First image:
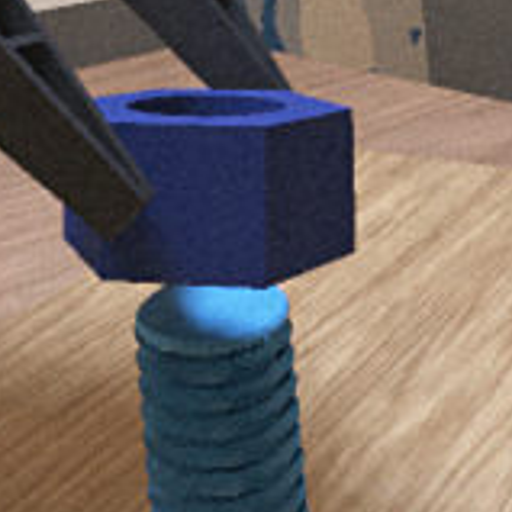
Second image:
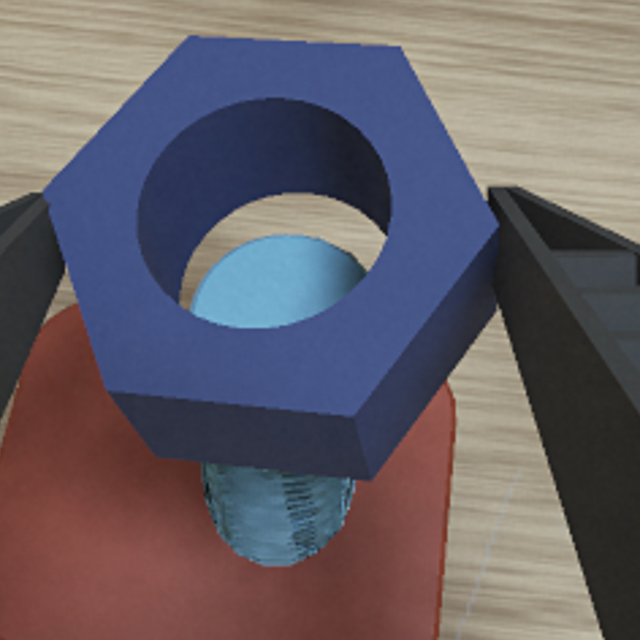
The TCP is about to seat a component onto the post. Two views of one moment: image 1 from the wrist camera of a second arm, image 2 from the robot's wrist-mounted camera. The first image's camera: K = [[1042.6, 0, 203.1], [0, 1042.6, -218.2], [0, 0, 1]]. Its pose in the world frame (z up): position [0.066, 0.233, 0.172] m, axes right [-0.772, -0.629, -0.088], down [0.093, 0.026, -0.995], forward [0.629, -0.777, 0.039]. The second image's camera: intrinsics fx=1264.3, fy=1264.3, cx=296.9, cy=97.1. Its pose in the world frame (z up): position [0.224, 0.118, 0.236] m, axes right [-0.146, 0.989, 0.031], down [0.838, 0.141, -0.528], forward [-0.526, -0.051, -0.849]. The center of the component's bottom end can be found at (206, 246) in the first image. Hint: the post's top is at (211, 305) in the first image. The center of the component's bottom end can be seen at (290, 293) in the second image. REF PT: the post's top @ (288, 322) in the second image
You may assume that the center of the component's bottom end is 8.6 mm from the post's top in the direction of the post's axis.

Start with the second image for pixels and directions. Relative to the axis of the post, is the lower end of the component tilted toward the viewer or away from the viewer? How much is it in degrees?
0°
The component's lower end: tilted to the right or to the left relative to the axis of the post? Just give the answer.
Right
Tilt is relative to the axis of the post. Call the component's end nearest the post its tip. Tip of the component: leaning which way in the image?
Right
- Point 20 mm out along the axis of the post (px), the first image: (199, 169)
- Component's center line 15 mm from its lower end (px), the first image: (206, 141)
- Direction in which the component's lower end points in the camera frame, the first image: [0.00, 0.99, -0.17]
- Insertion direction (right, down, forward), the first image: [0.09, 1.00, -0.04]
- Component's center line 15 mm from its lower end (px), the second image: (270, 232)
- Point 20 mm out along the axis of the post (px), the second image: (293, 248)
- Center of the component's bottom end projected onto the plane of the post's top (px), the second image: (288, 323)
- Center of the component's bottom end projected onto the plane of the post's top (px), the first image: (211, 305)
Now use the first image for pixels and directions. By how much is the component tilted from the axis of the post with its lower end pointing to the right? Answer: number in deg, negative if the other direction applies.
-5
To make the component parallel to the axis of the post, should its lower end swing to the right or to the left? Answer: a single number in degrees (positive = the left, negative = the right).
-5
